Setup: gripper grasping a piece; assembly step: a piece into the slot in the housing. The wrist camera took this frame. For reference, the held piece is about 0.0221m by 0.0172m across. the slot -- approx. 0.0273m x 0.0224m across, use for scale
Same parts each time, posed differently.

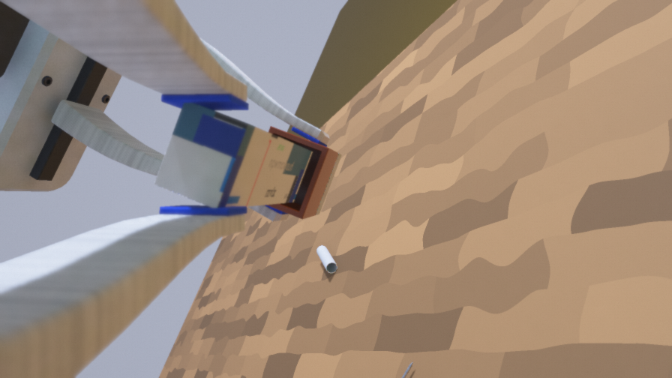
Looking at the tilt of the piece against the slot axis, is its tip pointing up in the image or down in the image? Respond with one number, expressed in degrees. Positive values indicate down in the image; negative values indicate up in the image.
0

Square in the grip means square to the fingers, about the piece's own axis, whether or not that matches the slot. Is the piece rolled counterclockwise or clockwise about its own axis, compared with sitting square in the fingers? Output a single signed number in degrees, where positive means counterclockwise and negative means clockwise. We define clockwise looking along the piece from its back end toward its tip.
-20

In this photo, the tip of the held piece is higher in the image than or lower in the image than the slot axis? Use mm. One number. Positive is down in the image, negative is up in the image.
-1.0
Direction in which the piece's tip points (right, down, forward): [0.13, 0.00, 0.99]

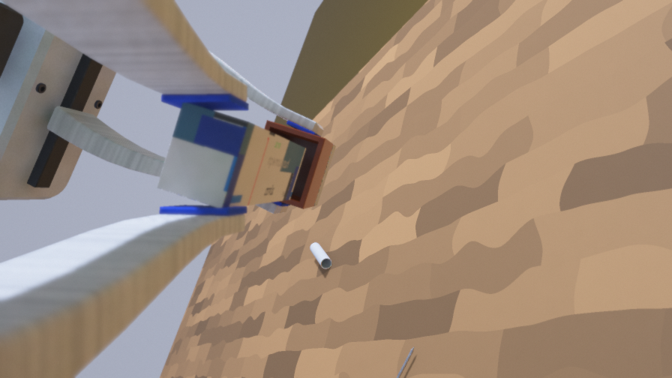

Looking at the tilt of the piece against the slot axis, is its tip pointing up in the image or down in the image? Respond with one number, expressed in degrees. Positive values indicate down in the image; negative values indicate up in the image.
0

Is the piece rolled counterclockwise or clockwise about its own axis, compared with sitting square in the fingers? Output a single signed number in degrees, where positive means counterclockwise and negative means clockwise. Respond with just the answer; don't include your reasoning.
-17

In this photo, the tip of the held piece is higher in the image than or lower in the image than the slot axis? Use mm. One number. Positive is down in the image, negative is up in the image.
1.8
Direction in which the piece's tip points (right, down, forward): [0.10, -0.01, 0.99]

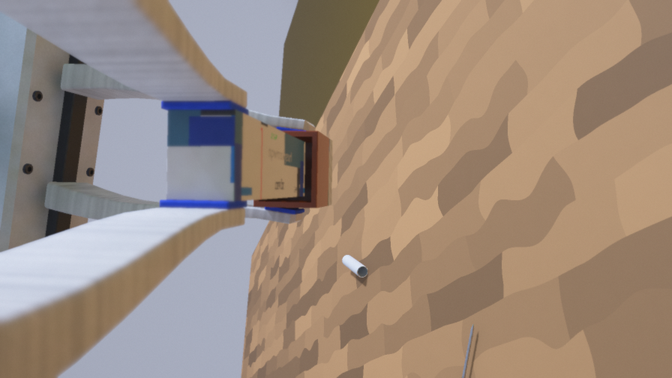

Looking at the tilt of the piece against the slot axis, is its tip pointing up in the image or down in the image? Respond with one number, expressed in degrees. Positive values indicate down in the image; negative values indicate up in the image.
0

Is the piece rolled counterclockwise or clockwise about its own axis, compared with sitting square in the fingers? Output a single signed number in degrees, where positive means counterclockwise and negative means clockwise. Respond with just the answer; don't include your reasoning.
0

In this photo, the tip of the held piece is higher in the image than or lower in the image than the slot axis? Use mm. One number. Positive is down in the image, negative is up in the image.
0.0
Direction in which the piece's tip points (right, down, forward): [0.13, 0.00, 0.99]

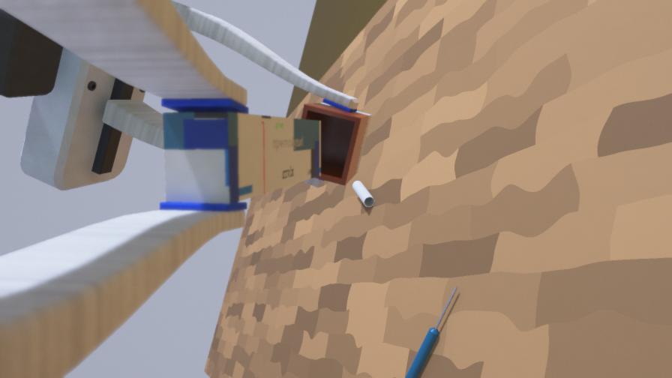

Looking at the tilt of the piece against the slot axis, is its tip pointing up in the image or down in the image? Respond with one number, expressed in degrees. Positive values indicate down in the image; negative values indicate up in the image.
4

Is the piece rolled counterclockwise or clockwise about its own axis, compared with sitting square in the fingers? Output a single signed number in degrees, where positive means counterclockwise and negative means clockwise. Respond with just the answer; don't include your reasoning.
-1

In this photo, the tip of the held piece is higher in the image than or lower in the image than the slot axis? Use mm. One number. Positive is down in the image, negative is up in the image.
-1.1
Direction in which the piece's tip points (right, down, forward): [0.22, -0.11, 0.97]

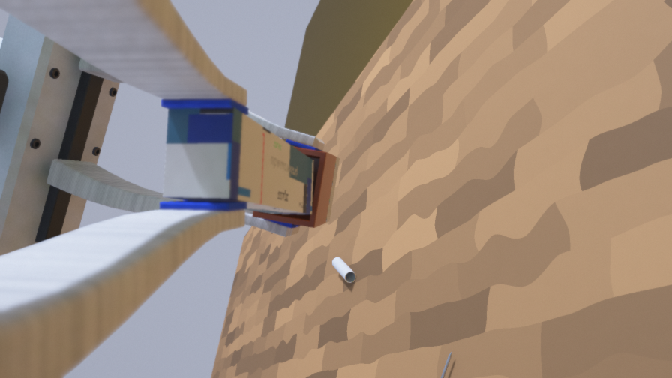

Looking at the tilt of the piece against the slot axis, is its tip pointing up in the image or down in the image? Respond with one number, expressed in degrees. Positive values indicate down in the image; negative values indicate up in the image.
5

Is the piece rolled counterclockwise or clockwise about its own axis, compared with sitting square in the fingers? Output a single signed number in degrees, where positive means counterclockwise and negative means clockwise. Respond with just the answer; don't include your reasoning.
0

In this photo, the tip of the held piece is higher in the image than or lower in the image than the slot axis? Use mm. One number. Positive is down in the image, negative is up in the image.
1.0
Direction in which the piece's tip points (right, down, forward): [0.18, 0.09, 0.98]

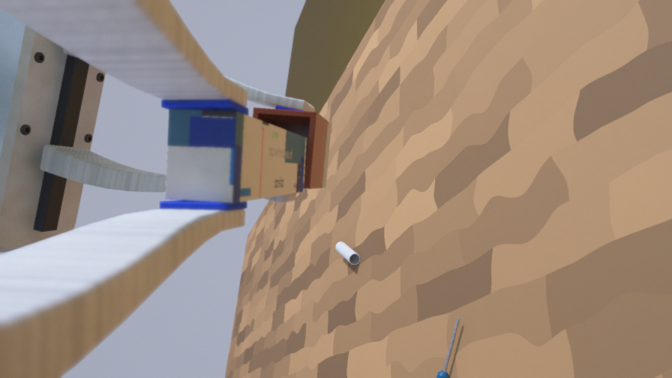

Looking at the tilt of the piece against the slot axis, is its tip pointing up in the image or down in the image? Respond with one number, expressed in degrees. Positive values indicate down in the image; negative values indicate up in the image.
-1

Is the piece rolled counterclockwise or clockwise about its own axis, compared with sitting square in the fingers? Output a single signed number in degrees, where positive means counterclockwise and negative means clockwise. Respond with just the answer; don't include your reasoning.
-2

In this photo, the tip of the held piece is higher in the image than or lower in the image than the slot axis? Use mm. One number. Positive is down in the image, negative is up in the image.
6.7
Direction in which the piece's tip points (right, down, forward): [0.14, -0.03, 0.99]

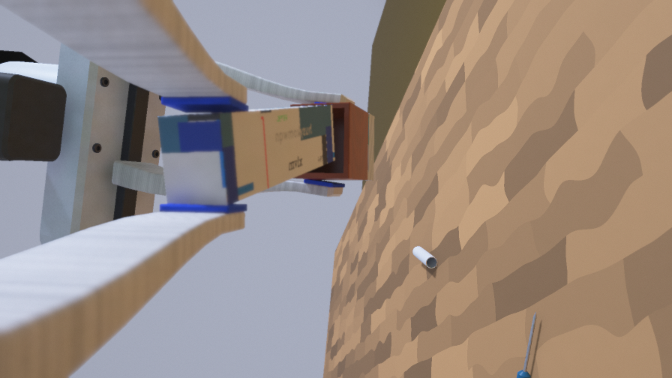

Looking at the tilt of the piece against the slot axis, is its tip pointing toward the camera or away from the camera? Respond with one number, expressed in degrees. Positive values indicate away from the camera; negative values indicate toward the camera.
3

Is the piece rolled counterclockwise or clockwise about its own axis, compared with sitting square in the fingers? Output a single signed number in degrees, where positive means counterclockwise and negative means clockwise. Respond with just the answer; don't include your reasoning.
1

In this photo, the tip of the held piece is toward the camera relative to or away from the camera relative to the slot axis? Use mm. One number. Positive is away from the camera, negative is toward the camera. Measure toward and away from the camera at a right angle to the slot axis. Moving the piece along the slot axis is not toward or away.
-0.7
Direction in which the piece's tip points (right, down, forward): [0.30, -0.18, 0.94]

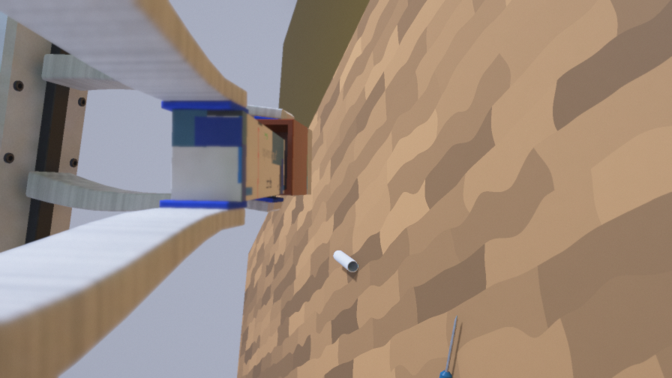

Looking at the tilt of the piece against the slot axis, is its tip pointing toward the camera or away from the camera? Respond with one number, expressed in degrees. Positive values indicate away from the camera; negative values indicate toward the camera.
7

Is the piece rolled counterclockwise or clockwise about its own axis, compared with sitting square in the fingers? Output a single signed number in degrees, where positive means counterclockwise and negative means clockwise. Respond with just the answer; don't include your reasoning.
0

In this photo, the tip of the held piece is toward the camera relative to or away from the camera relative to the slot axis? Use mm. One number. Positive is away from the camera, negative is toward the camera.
-2.5
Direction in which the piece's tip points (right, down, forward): [0.02, -0.01, 1.00]
